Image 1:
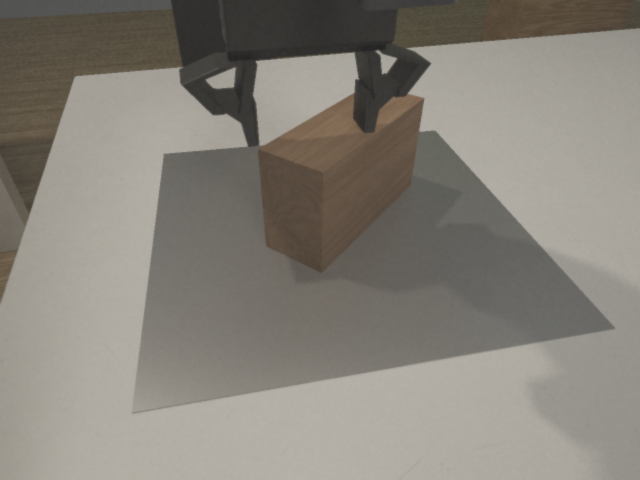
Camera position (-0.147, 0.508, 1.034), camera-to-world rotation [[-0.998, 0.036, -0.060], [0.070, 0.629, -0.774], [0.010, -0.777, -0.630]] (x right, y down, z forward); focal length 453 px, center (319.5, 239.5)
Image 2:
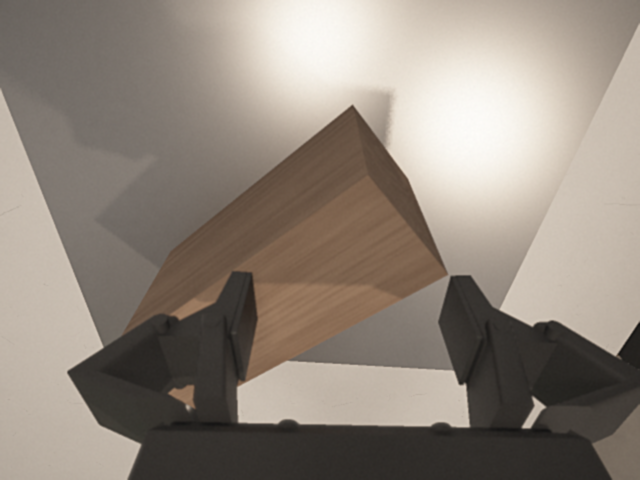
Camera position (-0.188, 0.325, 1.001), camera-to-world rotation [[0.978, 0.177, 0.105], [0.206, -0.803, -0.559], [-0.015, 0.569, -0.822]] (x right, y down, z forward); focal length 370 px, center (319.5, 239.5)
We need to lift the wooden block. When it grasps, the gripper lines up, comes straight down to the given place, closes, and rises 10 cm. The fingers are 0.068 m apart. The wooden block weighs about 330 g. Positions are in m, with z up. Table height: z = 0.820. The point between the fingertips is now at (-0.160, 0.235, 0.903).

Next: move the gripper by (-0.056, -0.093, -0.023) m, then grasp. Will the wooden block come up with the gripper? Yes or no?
No
